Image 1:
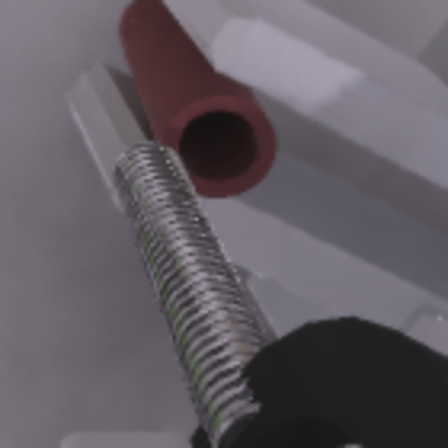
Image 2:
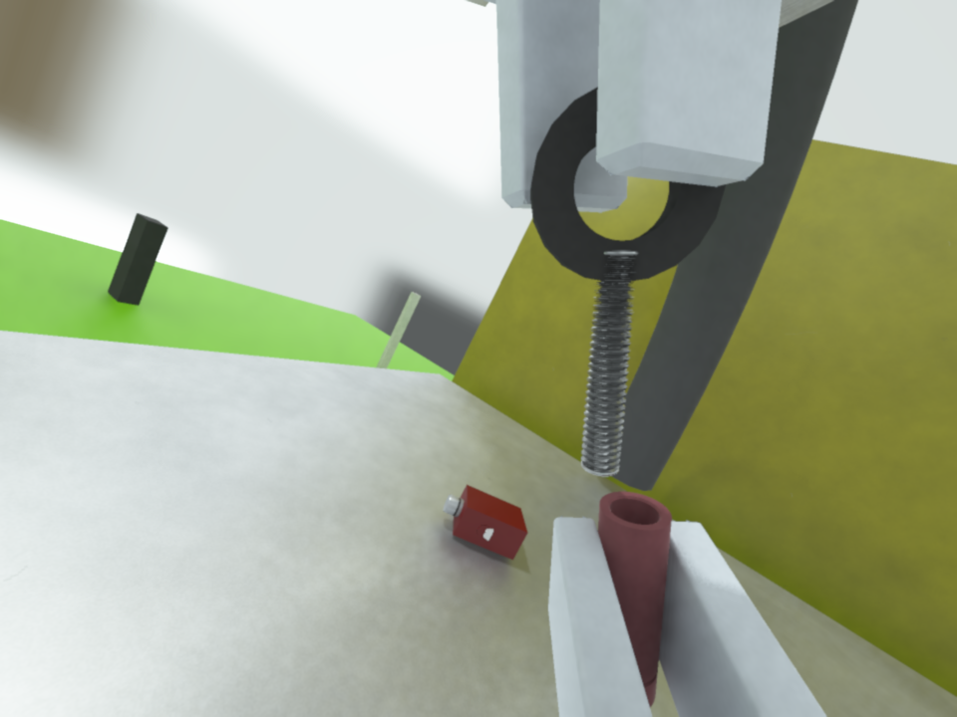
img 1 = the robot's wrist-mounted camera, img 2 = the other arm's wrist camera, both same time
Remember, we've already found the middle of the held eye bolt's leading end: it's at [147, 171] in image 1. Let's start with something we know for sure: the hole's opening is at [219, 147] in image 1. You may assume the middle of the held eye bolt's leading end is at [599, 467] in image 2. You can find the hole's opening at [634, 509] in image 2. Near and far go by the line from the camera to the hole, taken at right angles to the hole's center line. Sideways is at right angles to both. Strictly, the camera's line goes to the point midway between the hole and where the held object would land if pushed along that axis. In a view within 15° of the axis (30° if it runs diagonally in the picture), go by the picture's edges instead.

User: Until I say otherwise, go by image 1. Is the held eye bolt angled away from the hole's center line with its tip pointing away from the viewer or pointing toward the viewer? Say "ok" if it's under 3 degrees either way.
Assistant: ok

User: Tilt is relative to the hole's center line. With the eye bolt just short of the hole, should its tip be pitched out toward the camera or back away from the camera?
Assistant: Back away from the camera

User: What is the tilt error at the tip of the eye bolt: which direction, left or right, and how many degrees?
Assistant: Left, 2°

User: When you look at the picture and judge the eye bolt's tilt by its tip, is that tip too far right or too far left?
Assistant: The tip is too far left.

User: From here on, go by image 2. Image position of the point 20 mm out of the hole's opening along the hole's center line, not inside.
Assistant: [644, 373]

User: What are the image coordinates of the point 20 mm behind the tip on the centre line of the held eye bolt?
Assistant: [609, 343]

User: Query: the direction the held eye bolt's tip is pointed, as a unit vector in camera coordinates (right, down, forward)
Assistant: [-0.01, 0.98, 0.21]

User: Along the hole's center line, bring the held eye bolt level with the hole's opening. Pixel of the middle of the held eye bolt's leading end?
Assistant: [598, 488]

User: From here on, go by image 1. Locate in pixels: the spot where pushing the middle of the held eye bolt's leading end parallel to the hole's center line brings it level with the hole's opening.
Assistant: [140, 151]
